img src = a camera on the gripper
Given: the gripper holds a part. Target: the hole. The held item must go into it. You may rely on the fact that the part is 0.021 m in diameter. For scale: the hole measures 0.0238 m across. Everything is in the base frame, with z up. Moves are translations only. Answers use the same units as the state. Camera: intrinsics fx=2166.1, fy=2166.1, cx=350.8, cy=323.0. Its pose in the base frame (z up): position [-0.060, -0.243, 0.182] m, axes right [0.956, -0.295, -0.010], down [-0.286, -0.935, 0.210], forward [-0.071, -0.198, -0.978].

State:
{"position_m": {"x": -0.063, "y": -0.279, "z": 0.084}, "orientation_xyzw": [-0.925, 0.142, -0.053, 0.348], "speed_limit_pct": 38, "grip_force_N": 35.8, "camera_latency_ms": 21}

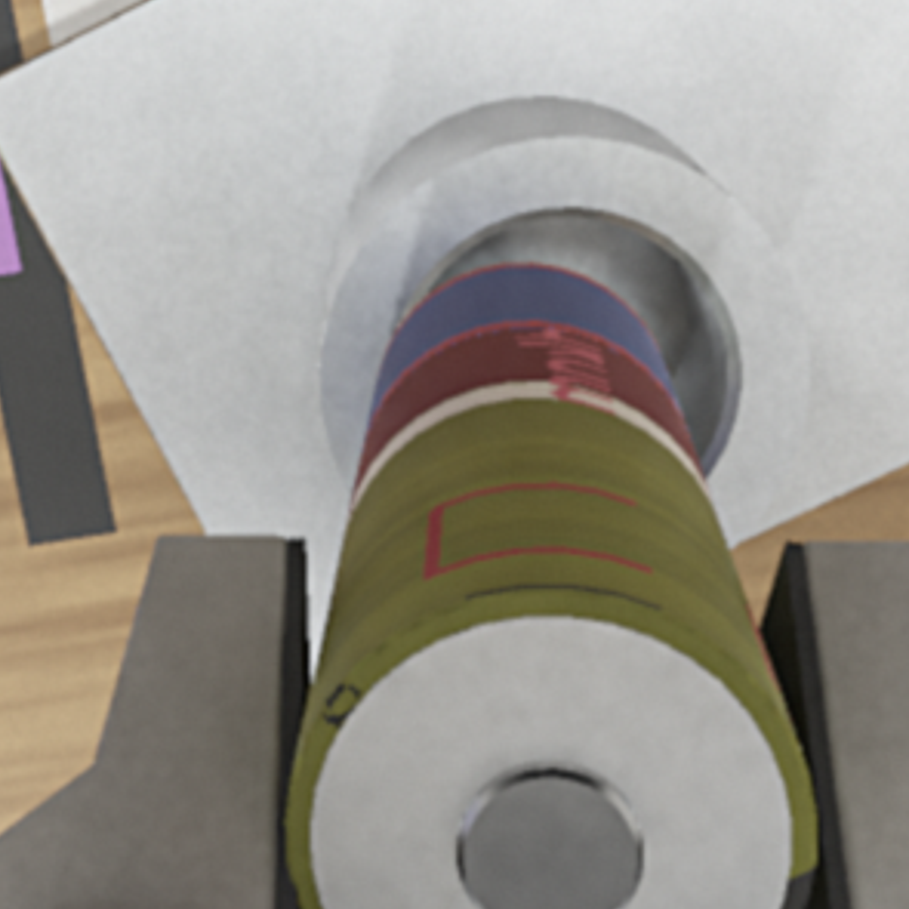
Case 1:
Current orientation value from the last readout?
[-0.925, 0.142, -0.053, 0.348]

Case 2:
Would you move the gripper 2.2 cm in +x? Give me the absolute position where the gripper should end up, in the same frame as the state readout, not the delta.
{"x": -0.041, "y": -0.279, "z": 0.084}

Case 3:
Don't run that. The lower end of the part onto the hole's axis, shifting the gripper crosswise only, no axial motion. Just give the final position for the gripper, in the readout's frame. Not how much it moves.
{"x": -0.060, "y": -0.279, "z": 0.084}
